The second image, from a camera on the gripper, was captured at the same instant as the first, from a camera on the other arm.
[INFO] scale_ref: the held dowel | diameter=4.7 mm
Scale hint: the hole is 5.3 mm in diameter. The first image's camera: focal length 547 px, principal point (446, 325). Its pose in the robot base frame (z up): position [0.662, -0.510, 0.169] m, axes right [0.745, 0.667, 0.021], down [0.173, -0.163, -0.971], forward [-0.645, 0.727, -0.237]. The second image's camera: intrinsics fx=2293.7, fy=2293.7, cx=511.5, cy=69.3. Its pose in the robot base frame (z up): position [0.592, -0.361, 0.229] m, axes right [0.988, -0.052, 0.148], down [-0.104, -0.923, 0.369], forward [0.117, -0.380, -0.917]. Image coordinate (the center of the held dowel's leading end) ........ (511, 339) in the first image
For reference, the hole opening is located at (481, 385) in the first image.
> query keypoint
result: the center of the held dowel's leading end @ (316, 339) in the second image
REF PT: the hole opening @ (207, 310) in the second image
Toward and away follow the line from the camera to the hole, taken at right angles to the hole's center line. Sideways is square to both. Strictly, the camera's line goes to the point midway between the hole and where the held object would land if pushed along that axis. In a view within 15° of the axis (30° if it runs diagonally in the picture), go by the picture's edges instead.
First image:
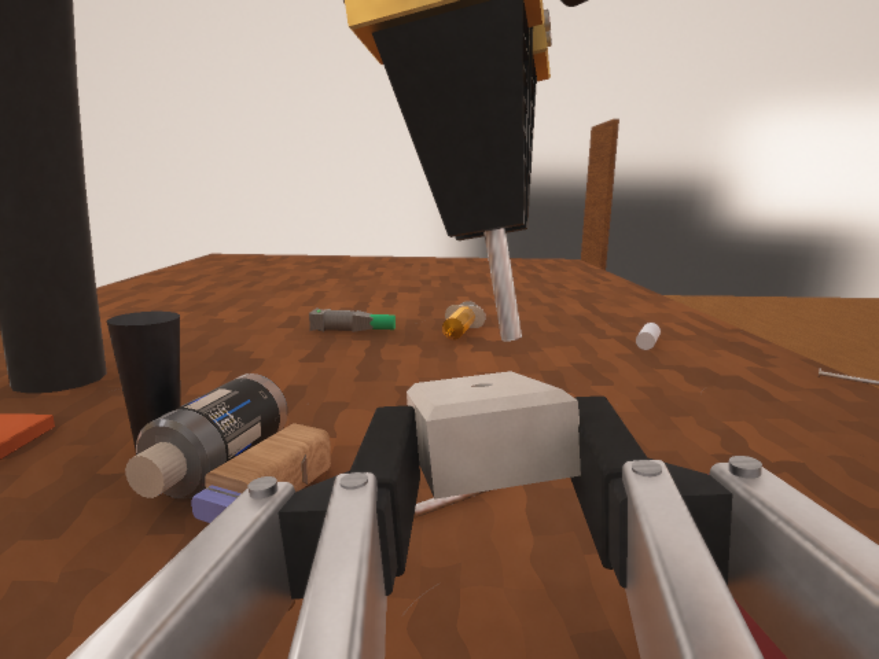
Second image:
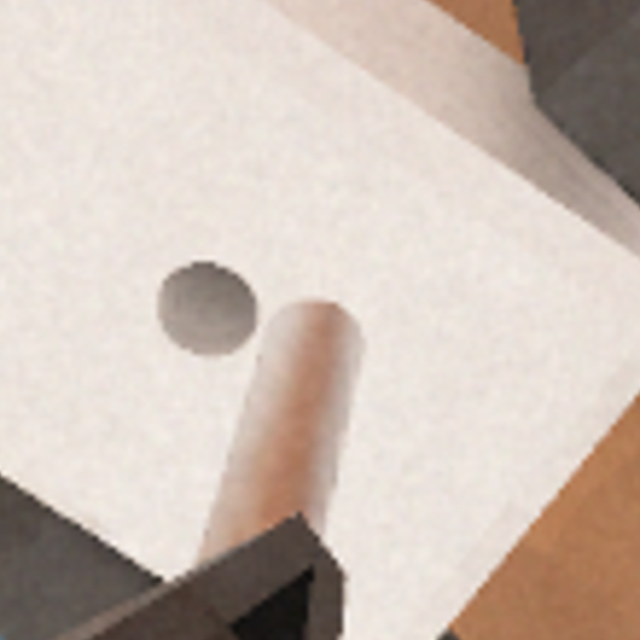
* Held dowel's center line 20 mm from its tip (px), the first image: (497, 250)
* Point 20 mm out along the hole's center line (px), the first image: (473, 299)
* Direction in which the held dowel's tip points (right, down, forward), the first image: [0.17, 0.98, 0.13]
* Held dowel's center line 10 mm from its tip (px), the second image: (282, 468)
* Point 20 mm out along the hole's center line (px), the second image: (108, 508)
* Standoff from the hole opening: 10.2 mm
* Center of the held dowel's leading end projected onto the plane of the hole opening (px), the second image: (349, 251)
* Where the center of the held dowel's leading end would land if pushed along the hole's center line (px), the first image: (516, 383)
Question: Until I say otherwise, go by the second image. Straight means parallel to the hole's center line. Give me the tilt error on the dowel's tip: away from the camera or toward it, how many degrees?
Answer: Toward the camera, 6°
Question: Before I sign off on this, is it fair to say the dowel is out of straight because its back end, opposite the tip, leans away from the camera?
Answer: Yes
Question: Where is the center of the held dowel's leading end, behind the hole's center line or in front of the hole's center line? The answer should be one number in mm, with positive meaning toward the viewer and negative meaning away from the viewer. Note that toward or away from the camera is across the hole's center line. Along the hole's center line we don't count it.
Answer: 6.1
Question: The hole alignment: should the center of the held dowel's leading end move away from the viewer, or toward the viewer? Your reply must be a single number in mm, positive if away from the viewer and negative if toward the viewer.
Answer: 6.1
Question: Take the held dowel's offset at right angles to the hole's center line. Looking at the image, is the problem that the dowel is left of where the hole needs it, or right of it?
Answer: It's right of it.
